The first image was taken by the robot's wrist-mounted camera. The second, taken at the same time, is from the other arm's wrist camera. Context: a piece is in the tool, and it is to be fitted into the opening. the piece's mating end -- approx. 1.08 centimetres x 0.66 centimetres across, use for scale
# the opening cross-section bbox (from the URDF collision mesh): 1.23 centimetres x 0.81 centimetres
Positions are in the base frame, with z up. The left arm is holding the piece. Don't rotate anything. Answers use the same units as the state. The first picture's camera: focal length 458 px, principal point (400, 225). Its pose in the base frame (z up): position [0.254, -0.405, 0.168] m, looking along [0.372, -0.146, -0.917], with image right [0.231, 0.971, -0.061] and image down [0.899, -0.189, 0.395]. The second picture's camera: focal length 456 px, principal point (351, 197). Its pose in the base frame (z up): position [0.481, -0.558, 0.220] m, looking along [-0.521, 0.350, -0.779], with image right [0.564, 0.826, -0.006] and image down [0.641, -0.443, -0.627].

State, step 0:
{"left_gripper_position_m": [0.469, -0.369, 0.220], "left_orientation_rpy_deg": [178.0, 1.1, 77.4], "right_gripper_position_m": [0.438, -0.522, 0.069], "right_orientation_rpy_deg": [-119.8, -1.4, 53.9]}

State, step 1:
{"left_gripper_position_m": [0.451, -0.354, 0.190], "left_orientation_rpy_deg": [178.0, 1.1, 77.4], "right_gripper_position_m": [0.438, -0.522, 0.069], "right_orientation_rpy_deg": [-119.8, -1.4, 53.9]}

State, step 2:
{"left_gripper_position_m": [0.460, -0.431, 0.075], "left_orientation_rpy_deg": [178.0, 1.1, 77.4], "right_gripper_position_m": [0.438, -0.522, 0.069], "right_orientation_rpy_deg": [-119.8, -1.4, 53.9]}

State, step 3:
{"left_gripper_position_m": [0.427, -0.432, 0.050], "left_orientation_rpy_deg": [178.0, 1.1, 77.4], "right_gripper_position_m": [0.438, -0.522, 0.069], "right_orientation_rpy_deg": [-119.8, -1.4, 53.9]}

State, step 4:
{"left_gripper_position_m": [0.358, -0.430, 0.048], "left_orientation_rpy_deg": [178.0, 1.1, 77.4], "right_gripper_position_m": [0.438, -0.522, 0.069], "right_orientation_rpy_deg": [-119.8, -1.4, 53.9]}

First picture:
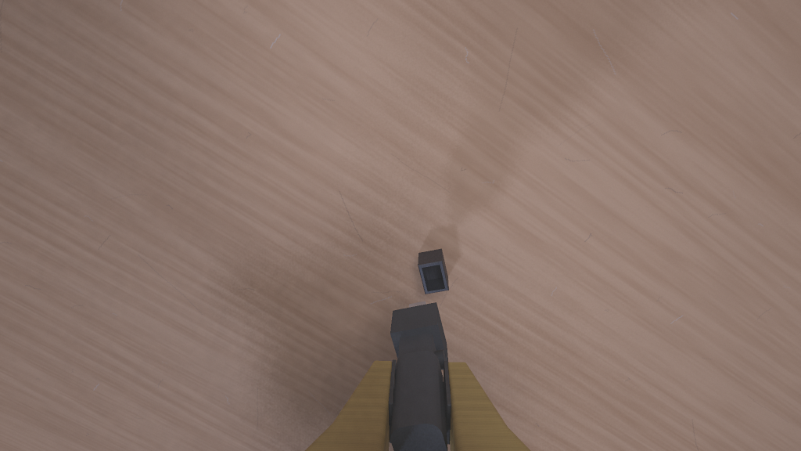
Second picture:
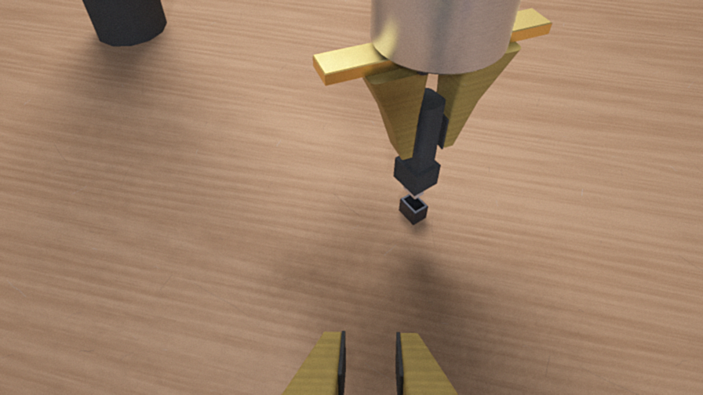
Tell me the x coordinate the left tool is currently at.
0.358
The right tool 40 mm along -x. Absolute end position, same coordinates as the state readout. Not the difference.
[0.398, -0.522, 0.069]
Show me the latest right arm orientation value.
[-119.8, -1.4, 53.9]
